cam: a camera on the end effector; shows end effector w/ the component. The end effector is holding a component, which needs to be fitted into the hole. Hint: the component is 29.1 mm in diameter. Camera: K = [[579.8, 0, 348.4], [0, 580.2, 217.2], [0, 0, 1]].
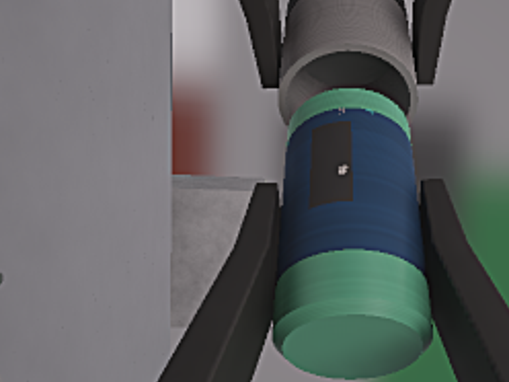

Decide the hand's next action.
It's lined up and straight, so slide it straight in.
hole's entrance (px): [348, 104]
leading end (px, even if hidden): [348, 131]
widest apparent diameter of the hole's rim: 125 px
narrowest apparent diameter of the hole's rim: 98 px
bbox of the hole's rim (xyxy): [285, 51, 410, 149]
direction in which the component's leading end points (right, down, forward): [-0.01, -0.77, 0.64]
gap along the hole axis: 10.2 mm
